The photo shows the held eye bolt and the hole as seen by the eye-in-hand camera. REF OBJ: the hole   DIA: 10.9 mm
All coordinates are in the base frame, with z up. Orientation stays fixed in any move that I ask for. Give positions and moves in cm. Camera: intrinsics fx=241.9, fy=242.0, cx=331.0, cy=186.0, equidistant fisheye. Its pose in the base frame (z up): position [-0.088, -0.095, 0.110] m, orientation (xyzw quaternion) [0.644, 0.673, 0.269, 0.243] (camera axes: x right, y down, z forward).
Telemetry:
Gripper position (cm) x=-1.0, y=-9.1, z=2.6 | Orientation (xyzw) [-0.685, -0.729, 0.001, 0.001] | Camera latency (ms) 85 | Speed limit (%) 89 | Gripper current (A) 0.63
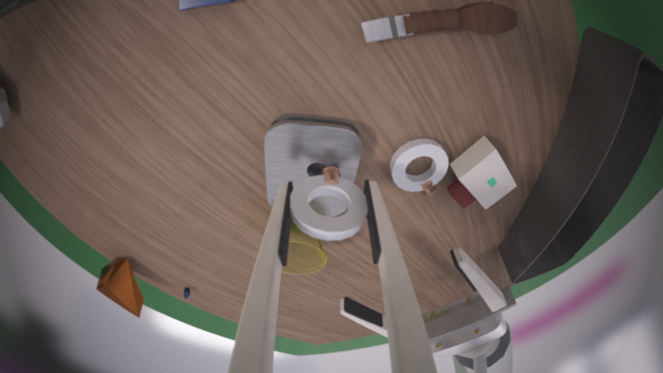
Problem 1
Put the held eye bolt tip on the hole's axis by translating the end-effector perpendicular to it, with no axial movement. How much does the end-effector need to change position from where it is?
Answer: x=0.1, y=-0.7, z=0.0
